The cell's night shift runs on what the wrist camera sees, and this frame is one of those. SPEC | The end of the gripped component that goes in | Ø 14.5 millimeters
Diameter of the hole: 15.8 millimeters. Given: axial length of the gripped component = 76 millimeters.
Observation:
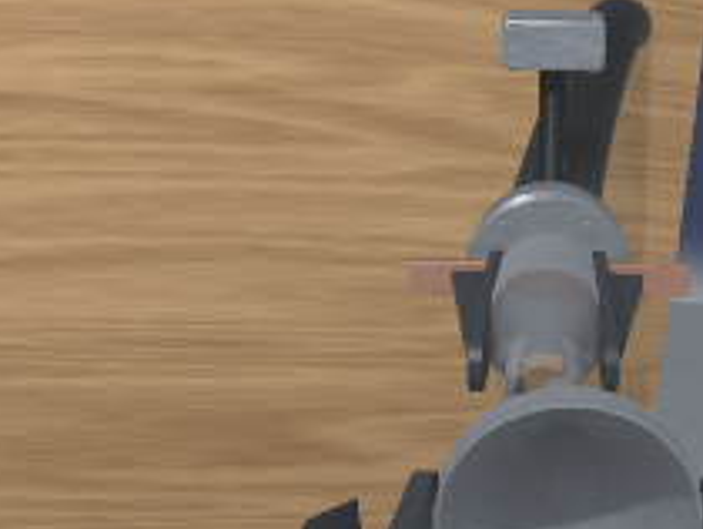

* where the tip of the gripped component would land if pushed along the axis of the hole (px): (560, 393)
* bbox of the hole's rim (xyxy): [514, 366, 569, 418]
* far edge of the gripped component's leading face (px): (559, 415)

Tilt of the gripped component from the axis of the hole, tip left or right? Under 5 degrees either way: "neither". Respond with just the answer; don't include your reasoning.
neither

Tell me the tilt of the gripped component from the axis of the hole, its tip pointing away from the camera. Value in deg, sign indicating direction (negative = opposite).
0
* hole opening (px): (542, 392)
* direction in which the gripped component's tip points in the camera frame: [-0.03, -0.30, 0.95]

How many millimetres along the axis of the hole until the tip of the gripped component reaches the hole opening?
Hard to tell from this far: about 0 to 11 mm. A closer look would help.
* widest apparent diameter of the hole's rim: 56 px
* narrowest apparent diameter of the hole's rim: 51 px
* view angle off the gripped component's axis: 21 degrees
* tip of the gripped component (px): (560, 396)
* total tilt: 1 degree
